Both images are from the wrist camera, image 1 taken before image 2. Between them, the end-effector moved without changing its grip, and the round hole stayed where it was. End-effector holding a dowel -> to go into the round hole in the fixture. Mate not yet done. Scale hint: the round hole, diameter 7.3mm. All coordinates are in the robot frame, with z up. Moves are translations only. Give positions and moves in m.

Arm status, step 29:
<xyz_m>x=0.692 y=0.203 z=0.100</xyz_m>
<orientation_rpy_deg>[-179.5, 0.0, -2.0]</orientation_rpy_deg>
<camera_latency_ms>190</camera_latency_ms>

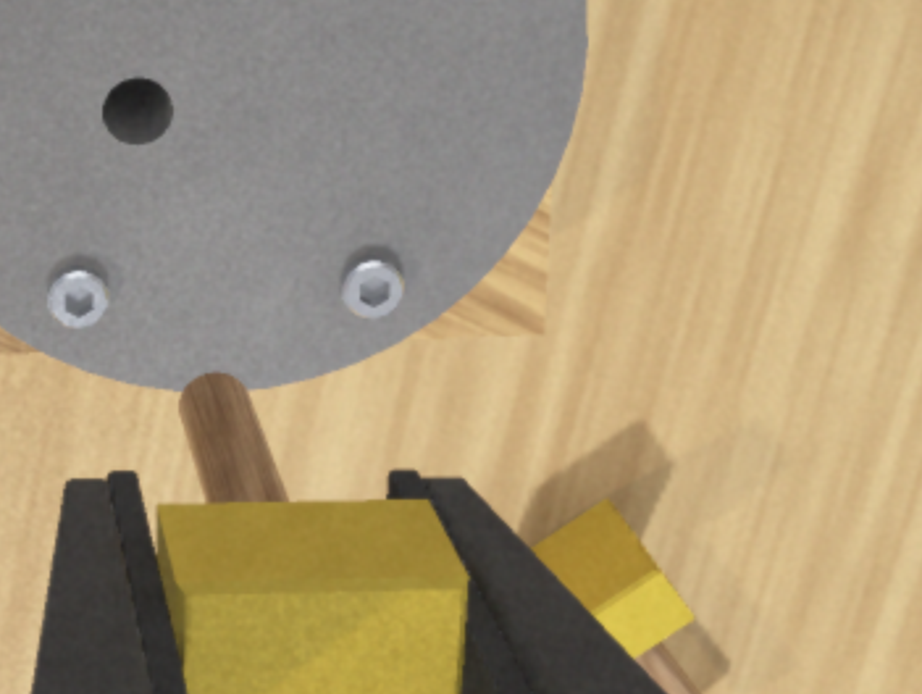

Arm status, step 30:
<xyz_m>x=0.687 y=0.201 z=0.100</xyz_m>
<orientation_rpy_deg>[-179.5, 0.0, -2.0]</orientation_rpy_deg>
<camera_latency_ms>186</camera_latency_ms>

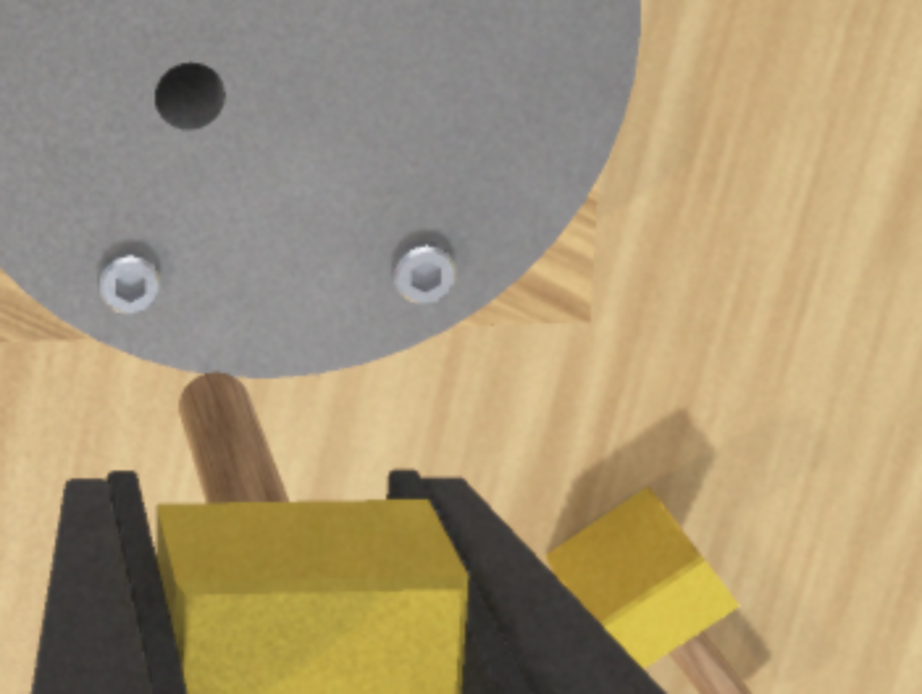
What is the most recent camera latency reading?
186 ms
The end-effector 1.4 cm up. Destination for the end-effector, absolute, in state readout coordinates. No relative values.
x=0.687 y=0.201 z=0.114
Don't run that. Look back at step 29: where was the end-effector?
x=0.692 y=0.203 z=0.100
